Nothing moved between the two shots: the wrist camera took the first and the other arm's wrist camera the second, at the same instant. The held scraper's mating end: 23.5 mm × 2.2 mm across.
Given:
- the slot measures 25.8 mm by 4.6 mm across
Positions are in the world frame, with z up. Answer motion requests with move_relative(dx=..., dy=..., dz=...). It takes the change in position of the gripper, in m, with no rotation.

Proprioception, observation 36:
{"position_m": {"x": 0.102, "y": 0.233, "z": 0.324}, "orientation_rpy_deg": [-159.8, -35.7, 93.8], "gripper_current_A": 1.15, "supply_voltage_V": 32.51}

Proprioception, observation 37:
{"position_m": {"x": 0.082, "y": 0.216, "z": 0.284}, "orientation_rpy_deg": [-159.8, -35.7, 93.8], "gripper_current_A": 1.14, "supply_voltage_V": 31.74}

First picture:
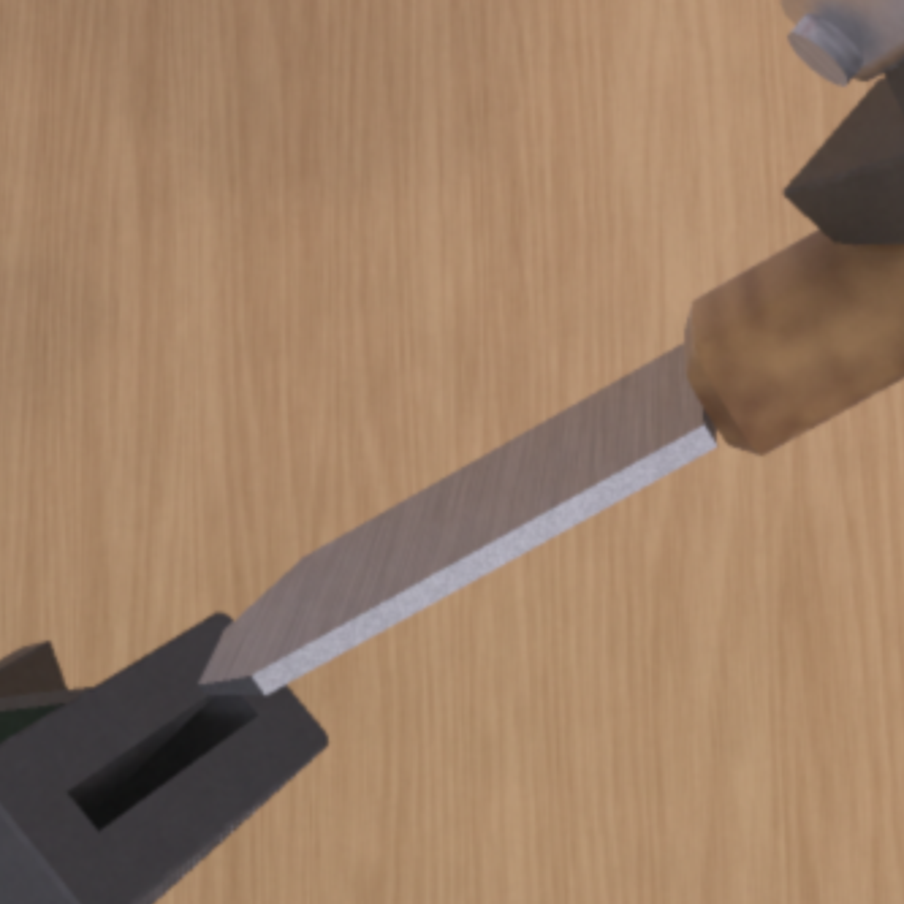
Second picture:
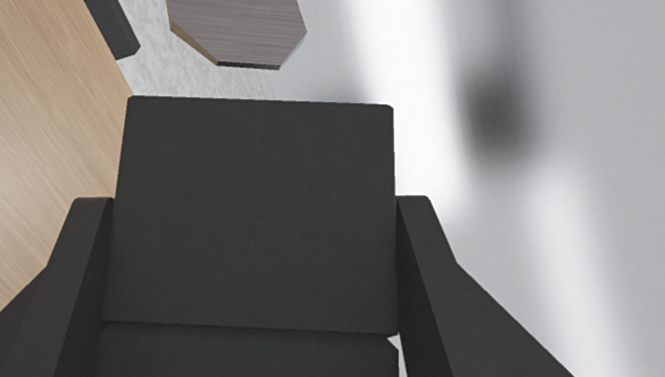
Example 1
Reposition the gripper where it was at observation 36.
move_relative(dx=0.020, dy=0.017, dz=0.040)
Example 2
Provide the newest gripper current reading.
1.14 A
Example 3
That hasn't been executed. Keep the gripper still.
move_relative(dx=0.000, dy=0.000, dz=0.000)
